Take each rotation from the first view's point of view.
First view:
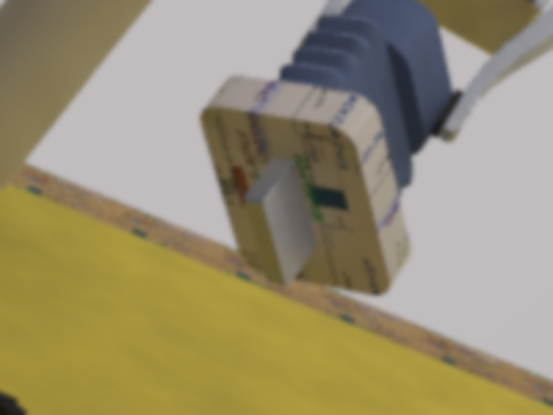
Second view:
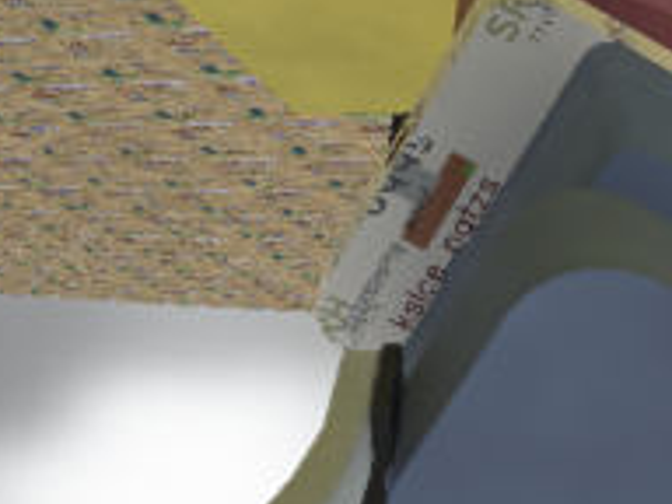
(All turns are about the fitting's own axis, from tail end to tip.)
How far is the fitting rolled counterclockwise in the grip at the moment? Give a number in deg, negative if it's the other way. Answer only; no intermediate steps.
31

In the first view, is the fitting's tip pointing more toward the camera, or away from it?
toward

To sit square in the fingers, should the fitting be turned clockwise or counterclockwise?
clockwise
